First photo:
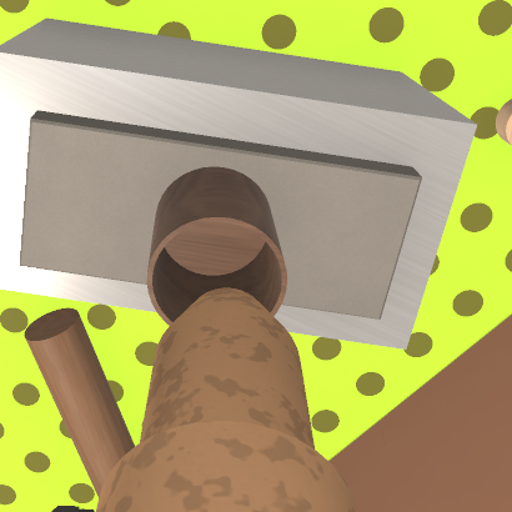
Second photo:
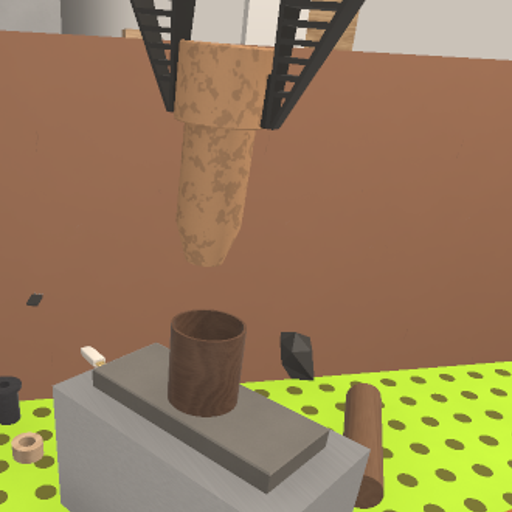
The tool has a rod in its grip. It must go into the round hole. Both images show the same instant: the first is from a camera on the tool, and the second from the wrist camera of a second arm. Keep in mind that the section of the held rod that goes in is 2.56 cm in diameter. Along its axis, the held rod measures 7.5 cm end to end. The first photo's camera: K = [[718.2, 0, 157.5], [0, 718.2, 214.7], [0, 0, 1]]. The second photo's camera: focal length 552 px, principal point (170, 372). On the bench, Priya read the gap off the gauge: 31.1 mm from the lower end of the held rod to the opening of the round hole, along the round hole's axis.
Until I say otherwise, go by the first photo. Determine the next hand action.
Tilt the rod's tail end 2 deg right, pivoting on its leading end. Shift the rod 7 mm farther from the camera. Then slide it straight in.
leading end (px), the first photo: (226, 322)
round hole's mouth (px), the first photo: (216, 282)
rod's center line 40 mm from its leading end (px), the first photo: (226, 464)
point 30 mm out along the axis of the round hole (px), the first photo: (220, 350)
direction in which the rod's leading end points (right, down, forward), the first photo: [0.09, -0.37, 0.92]
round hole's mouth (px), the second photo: (208, 324)
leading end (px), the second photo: (203, 259)
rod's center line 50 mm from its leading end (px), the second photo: (220, 126)
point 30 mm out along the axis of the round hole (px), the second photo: (214, 259)
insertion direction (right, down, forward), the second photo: [-0.05, 0.86, 0.50]
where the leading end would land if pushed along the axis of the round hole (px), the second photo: (198, 329)
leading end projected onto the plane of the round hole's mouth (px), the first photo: (221, 255)
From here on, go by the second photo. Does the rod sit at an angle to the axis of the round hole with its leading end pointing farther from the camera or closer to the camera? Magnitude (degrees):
farther, 1 deg
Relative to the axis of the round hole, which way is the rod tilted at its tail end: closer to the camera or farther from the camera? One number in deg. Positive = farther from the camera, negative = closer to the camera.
-1
